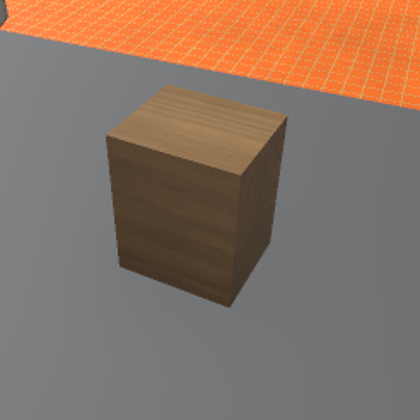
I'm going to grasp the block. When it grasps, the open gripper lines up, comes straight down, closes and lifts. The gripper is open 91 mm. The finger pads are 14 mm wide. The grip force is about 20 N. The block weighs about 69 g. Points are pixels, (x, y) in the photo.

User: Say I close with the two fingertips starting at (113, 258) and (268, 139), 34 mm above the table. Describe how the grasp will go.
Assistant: It's held firmly, and lifts cleanly.
